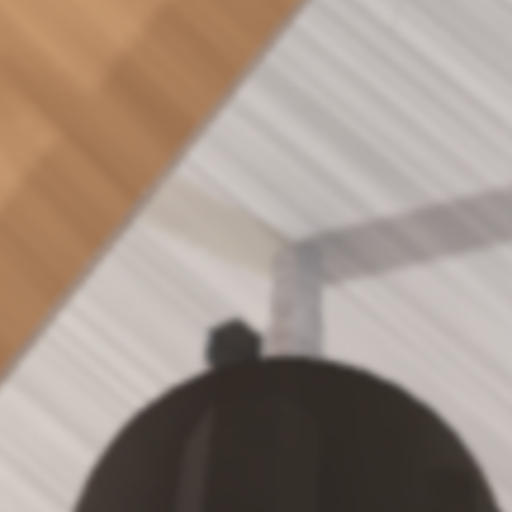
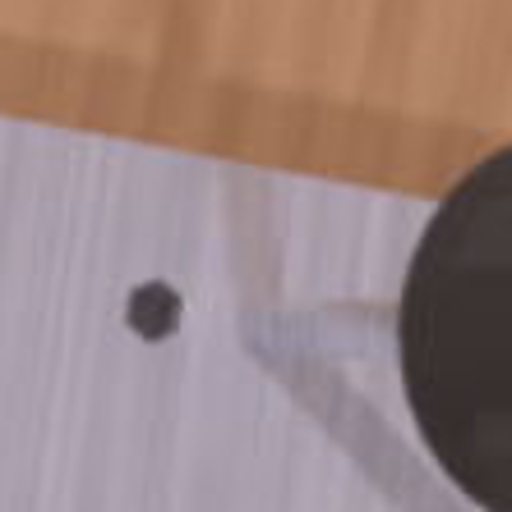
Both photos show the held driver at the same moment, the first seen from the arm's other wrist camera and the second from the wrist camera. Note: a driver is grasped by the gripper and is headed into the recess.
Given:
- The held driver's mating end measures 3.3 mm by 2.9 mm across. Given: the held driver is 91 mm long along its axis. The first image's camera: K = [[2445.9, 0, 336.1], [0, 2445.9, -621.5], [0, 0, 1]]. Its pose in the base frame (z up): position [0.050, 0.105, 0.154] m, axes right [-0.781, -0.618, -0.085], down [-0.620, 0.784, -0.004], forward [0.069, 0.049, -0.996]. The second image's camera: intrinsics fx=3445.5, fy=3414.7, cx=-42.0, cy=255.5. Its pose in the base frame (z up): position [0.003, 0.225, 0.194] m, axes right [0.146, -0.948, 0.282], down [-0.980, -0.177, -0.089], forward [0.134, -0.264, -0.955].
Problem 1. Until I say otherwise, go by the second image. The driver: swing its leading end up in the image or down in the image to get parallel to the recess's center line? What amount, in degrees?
down, 5°
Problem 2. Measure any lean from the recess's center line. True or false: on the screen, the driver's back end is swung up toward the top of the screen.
False
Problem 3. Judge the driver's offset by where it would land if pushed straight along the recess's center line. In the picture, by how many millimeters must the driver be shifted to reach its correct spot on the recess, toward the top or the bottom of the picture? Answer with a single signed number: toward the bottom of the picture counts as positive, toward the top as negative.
-2.1 mm
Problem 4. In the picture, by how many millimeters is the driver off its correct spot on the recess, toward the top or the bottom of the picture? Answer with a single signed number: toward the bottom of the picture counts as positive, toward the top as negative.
+2.1 mm
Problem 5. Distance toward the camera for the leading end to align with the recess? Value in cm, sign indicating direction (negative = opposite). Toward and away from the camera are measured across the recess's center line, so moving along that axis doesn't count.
0.61
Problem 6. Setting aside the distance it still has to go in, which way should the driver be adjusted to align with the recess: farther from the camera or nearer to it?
Nearer
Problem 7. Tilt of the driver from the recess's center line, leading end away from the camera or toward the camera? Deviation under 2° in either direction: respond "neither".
neither
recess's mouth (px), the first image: (234, 350)
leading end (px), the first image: (298, 267)
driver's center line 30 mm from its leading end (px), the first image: (289, 496)
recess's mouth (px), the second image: (157, 311)
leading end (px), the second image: (263, 326)
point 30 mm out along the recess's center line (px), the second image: (363, 266)
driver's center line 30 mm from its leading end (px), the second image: (507, 332)
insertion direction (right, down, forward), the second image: [-0.28, 0.09, 0.96]
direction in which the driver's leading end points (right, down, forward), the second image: [-0.32, 0.01, 0.95]
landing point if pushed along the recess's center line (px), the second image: (262, 327)
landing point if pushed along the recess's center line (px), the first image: (298, 266)
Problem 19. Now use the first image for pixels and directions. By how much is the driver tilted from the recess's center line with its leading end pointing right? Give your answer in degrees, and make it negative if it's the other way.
-5
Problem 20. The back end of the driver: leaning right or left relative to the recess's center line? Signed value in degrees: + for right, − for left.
5
